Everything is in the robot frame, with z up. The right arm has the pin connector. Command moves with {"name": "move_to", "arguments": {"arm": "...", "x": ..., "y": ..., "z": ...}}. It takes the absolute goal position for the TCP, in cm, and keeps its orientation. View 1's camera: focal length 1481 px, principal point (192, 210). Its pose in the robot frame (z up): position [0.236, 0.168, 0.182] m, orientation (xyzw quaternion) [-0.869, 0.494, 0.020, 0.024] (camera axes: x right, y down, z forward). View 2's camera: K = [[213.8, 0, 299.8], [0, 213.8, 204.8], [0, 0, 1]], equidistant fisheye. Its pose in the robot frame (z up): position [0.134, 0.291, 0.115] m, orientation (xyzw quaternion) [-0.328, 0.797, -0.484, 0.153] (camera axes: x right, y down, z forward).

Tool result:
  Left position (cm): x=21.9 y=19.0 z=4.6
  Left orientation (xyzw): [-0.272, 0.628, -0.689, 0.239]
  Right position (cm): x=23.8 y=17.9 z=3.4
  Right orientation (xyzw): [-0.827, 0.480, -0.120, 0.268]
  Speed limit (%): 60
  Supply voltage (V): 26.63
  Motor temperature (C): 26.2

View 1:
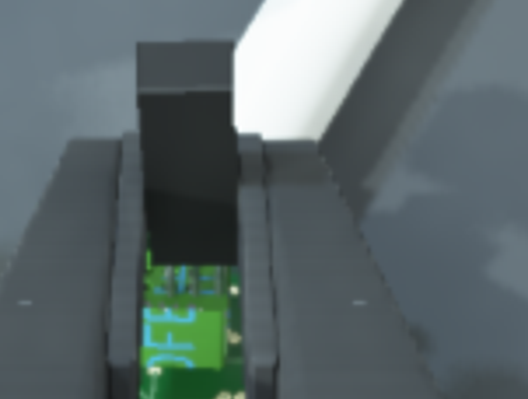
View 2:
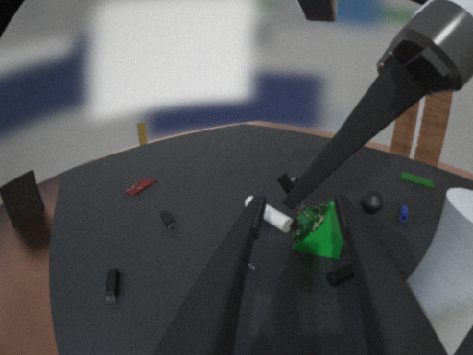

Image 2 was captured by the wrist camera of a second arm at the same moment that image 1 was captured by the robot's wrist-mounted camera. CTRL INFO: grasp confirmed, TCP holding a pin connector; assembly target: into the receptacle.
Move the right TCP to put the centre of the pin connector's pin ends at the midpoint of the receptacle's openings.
{"name": "move_to", "arguments": {"arm": "right", "x": 23.7, "y": 18.2, "z": 3.3}}
